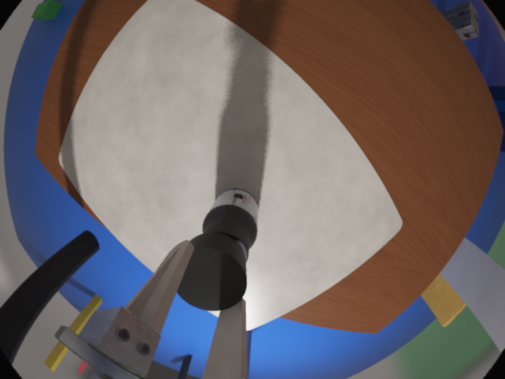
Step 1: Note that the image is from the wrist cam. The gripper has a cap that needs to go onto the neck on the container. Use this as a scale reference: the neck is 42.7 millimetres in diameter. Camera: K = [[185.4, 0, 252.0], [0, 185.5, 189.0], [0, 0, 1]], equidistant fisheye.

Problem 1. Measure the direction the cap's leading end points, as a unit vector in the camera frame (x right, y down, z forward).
[-0.06, -0.07, 1.00]
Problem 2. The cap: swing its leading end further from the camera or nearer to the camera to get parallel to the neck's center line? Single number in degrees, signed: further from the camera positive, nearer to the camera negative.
-15
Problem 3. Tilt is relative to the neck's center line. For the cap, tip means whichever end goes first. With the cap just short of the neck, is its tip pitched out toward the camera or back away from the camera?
Back away from the camera
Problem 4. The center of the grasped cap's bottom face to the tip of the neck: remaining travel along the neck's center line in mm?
12.9 mm
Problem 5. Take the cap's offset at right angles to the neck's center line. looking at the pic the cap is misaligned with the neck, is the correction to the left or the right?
to the right
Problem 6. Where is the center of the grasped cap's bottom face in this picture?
[213, 262]
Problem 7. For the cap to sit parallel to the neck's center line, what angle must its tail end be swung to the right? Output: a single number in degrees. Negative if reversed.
-1
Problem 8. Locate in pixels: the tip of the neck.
[222, 253]
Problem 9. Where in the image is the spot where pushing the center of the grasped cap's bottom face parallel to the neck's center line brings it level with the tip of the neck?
[217, 252]
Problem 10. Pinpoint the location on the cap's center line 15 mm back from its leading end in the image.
[210, 272]
